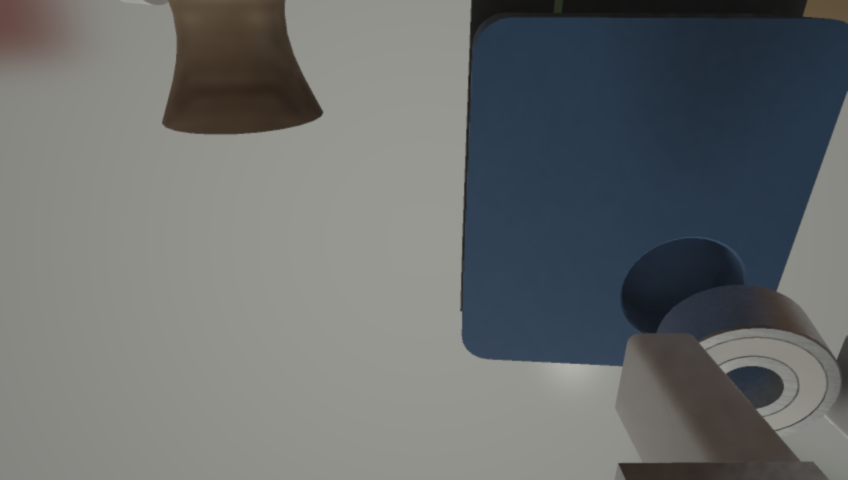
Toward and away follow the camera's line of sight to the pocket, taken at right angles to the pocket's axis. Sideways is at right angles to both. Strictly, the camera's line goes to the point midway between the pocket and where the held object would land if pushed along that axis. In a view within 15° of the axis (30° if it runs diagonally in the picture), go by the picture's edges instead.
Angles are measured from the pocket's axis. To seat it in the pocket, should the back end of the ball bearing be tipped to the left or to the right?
right
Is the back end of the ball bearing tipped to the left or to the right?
left
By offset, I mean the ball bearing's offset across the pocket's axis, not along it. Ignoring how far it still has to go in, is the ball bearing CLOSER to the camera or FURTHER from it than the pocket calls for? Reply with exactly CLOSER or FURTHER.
CLOSER
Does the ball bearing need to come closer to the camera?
No.
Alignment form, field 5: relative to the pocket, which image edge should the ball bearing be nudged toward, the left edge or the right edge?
Left edge
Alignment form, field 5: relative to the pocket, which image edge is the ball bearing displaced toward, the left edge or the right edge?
Right edge
